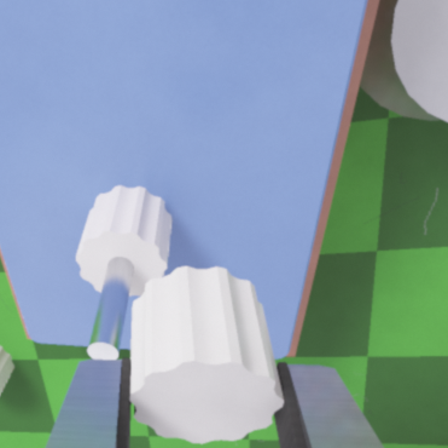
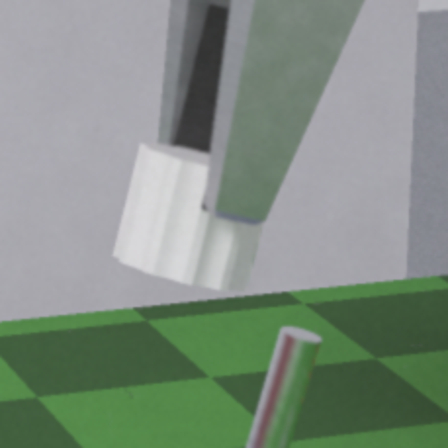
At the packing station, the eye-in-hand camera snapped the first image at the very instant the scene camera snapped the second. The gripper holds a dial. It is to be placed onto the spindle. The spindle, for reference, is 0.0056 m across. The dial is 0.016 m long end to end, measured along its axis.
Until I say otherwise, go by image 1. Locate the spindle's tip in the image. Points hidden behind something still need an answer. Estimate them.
[102, 352]
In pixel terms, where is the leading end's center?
[195, 312]
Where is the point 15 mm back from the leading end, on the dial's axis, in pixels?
[204, 398]
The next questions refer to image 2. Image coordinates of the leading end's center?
[180, 272]
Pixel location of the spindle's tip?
[301, 334]
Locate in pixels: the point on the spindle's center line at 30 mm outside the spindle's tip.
[364, 121]
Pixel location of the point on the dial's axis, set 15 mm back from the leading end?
[206, 167]
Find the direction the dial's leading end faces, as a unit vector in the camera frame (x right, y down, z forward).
[-0.23, 0.96, 0.13]
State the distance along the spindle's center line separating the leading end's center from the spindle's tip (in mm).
1.1 mm
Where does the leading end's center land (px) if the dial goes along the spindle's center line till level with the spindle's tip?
[178, 279]
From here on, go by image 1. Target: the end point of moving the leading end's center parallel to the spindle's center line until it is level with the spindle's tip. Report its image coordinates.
[196, 306]
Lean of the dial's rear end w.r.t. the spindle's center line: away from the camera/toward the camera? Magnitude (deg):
toward, 1 degree
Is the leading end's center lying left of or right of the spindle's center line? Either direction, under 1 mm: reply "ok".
right
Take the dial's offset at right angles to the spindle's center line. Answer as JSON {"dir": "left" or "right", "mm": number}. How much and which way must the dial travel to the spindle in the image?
{"dir": "left", "mm": 14.1}
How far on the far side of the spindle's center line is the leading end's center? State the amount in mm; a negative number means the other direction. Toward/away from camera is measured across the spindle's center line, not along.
-15.1
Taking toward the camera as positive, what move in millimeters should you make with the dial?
-15.1 mm
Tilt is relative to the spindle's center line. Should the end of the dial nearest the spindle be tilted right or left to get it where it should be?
right
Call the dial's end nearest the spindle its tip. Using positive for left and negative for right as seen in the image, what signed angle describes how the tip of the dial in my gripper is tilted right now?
6°
